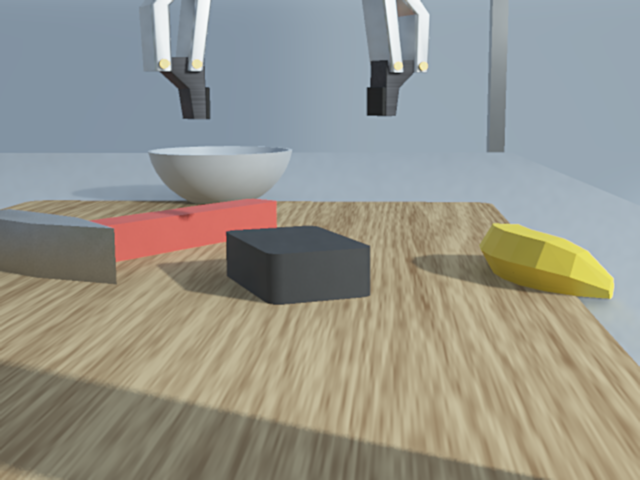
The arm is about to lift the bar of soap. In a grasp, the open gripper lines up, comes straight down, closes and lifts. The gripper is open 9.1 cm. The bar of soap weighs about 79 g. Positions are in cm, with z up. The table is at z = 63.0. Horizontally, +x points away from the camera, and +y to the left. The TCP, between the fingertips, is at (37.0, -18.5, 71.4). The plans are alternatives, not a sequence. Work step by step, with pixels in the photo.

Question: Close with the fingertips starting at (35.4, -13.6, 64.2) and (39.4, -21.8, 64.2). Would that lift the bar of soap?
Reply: Open fingertips: (192, 267) and (357, 252)
Their height above the table: 1.2 cm
Way in: clear.
The fingers overlap it by 1.2 cm from their tips.
Width at the pads: 5.2 cm
Once gripped, the pads press on it head-on.
Weight: about 79 g
Center of mass: (294, 261), 0.7 cm horizontally from the middle of where it's gripped
The pads can hold that.
Answer: Yes

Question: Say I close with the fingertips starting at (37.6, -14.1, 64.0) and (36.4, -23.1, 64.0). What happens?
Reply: Open fingertips: (209, 264) and (388, 267)
Their height above the table: 1.0 cm
Way in: clear.
The fingers overlap it by 1.4 cm from their tips.
Width at the pads: 6.6 cm
Once gripped, the pads press on it about 15° from head-on.
Weight: about 79 g
Center of mass: (294, 261), 0.1 cm horizontally from the middle of where it's gripped
The pads can hold that.
Answer: It's held firmly, and lifts cleanly.

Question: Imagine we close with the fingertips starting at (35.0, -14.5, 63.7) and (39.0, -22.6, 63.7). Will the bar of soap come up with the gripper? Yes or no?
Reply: Open fingertips: (210, 278) and (374, 263)
Their height above the table: 0.7 cm
Way in: clear.
The fingers overlap it by 1.6 cm from their tips.
Width at the pads: 5.3 cm
Once gripped, the pads press on it about 5° from head-on.
Weight: about 79 g
Center of mass: (294, 261), 0.1 cm horizontally from the middle of where it's gripped
The pads can hold that.
Answer: Yes

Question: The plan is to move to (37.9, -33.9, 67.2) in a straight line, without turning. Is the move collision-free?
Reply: Path of the gripper's tip: (293, 117) to (598, 198)
Height above the table: 8.4 cm to 4.2 cm
Nothing is in the way.
Answer: Yes.

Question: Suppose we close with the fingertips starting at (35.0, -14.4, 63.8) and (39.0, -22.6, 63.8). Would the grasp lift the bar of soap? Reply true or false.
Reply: Open fingertips: (208, 277) and (373, 262)
Their height above the table: 0.8 cm
Way in: clear.
The fingers overlap it by 1.6 cm from their tips.
Width at the pads: 5.3 cm
Once gripped, the pads press on it about 5° from head-on.
Weight: about 79 g
Center of mass: (294, 261), 0.1 cm horizontally from the middle of where it's gripped
The pads can hold that.
Answer: true

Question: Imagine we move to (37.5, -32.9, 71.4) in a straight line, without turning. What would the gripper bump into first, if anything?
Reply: Path of the gripper's tip: (293, 117) to (584, 115)
Height above the table: 8.4 cm to 8.4 cm
Nothing is in the way.
Answer: Nothing

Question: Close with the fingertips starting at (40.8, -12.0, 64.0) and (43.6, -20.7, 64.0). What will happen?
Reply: Open fingertips: (178, 253) and (336, 244)
Their height above the table: 1.0 cm
Way in: clear.
Between the pads: nothing. They close 0.6 cm to the side of it.
Answer: The fingers miss it, and close on air.

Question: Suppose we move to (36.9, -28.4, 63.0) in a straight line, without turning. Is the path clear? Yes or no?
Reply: Path of the gripper's tip: (293, 117) to (492, 284)
Height above the table: 8.4 cm to 0.0 cm
After 9.1 cm, a finger hits the banana at (519, 230).
Answer: No
